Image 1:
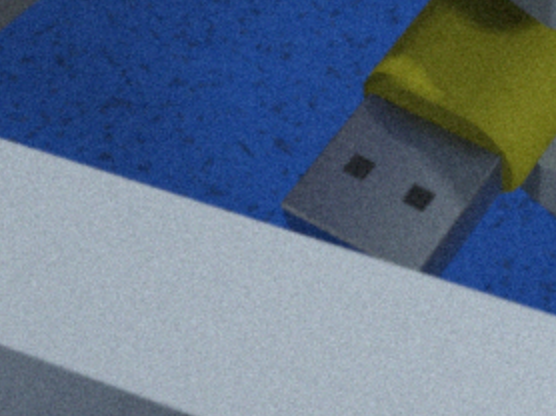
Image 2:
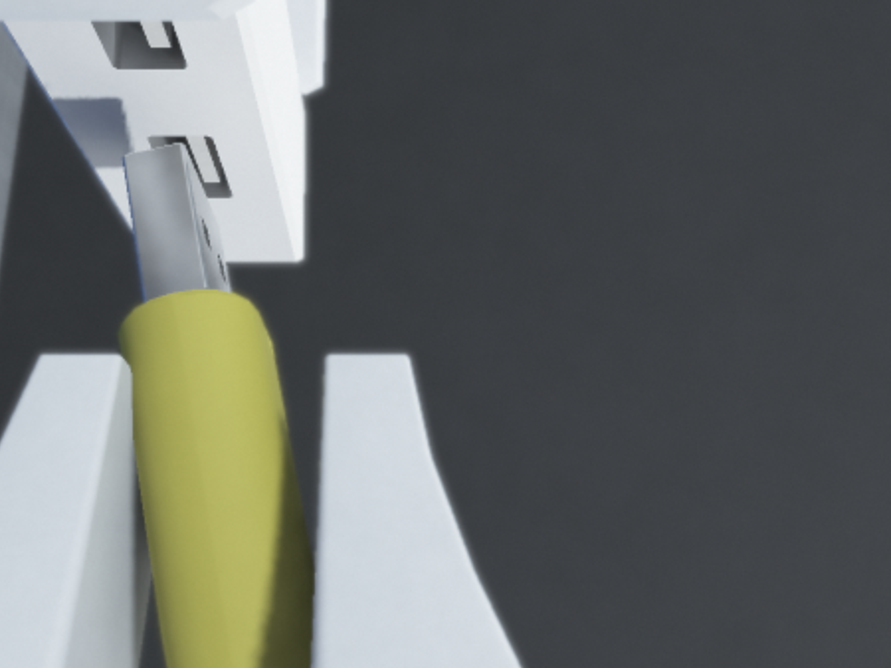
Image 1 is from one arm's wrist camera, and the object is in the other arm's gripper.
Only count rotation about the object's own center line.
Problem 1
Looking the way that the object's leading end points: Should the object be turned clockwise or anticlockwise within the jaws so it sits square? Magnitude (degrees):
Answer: Clockwise, 4°
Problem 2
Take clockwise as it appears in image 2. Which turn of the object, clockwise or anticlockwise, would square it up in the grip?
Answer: Clockwise
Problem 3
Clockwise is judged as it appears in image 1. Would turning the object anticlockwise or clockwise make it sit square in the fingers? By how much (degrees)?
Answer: Anticlockwise, 4°
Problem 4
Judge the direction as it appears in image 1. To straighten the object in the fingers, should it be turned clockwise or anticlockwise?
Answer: Anticlockwise
